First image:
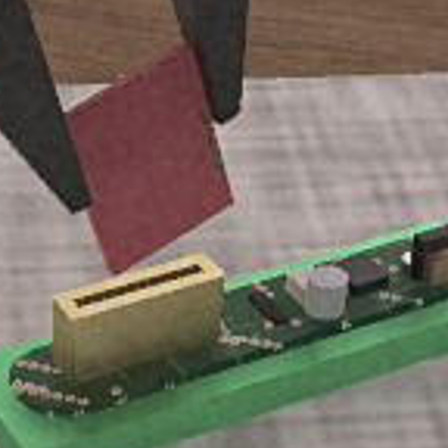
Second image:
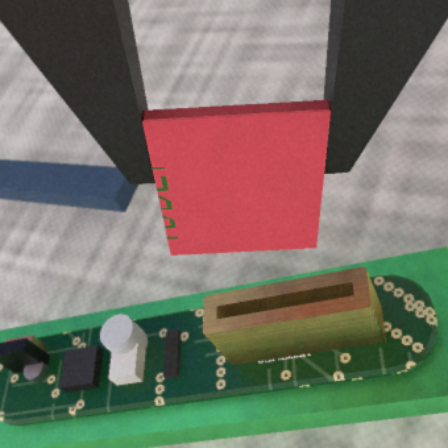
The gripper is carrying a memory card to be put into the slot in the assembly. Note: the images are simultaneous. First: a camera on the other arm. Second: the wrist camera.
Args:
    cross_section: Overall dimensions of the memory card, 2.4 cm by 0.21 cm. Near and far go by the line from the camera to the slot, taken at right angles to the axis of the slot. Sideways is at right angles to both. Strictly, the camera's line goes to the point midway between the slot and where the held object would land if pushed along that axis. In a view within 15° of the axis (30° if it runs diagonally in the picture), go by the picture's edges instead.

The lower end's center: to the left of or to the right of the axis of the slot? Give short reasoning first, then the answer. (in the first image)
Lower end at (171, 238), slot at (139, 285)
Gap along the axis ≈ 11.4 mm
Pushed straight in, it lands at (169, 295)
Its miss has a component of 30.1 px right
Scale that way ≈ 5.86 px/mm
Offset = 30.1 / 5.86 = 5.1 mm
Answer: right

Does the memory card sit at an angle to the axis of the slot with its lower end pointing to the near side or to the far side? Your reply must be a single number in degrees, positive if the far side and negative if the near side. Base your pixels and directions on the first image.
9

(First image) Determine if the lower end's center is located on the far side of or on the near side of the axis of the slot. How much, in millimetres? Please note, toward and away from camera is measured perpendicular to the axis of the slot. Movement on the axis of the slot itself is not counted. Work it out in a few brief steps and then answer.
The first image: lower end at (171, 238), slot at (139, 285)
The second image: lower end at (243, 247), slot at (283, 301)
Let g be the gap along the axis, d the offset away from the first image's camera, and s the offset to the right in the first image
s ≈ 5.1 mm
In the first image it looks 7.8 mm out along the axis: 0.82 g + 0.57 d - 0.01 s = 7.8
In the second image it looks 10.9 mm out along the axis: 0.54 g - 0.48 d + 0.7 s = 10.9
Solving: g = 11.3 mm, d = -2.5 mm
Answer: 2.5 mm to the near side

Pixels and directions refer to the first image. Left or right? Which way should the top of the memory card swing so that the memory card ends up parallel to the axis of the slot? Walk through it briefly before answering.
Lower end at (171, 238)
30 mm back along its center line: (125, 92)
If it were straight, that would be at (179, 71)
The difference has a component of 53.0 px left
At about 6.57 px/mm, that's 53.0 / 6.57 = 8.1 mm
Its top leans asin(8.1 / 30) = 16° that way, so its lower end points right
Answer: right

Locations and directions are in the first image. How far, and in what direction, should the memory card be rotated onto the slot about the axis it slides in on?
2 degrees clockwise
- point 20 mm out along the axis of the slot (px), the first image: (142, 183)
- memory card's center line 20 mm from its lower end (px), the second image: (239, 169)
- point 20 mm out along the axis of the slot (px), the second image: (244, 240)
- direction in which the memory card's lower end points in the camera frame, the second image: [0.05, 0.61, 0.79]
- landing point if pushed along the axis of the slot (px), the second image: (264, 280)

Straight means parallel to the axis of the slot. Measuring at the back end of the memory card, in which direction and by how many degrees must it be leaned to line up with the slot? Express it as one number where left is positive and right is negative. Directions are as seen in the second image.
+16°

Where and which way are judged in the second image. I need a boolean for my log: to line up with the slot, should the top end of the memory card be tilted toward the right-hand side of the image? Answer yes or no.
no
